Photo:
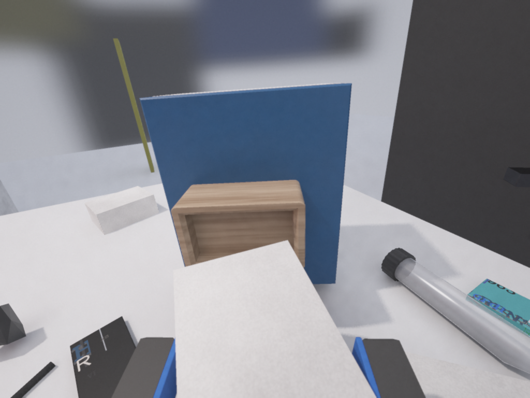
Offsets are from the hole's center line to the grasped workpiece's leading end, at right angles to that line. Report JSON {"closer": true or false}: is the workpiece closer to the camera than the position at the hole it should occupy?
{"closer": false}
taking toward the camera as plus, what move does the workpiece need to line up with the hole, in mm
+8 mm
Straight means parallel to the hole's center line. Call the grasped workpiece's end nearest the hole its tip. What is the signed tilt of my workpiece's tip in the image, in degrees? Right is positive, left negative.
-22°
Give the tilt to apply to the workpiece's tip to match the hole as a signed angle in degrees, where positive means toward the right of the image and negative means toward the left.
+22°
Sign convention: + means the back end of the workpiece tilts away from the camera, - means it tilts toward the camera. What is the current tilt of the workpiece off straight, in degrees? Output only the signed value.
+6
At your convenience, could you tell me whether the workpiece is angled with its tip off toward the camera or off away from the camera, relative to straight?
Toward
